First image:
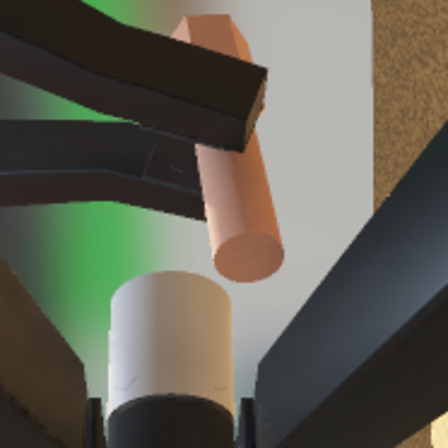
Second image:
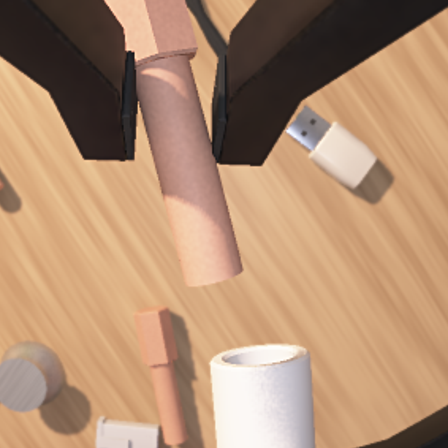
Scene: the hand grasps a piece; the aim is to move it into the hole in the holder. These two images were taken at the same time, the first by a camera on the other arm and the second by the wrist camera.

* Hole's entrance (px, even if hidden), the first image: (171, 303)
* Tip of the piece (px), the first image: (249, 258)
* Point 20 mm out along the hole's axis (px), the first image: (171, 172)
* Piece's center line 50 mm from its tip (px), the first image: (206, 47)
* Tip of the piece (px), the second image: (214, 277)
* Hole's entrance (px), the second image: (259, 355)
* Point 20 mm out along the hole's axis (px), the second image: (246, 203)
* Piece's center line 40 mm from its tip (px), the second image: (144, 8)
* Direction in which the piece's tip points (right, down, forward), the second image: [0.25, 0.97, 0.02]
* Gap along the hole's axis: 10.0 mm
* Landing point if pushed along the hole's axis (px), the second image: (220, 344)
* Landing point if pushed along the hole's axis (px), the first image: (252, 325)
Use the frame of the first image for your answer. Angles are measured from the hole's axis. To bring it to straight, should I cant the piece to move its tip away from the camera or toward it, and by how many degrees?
Tip away from the camera, 9°
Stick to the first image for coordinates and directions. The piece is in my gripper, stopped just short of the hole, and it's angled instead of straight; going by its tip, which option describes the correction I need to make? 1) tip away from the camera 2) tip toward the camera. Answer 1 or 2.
1
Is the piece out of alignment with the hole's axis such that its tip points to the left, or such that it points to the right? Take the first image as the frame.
Right
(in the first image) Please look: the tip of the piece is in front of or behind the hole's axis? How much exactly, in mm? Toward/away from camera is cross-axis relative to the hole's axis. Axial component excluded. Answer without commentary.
Behind, 5.0 mm
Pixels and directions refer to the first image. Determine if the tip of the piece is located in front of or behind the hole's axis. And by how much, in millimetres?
Behind, 5.0 mm
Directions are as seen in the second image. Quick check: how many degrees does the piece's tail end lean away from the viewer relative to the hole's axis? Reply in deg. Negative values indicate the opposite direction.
-5
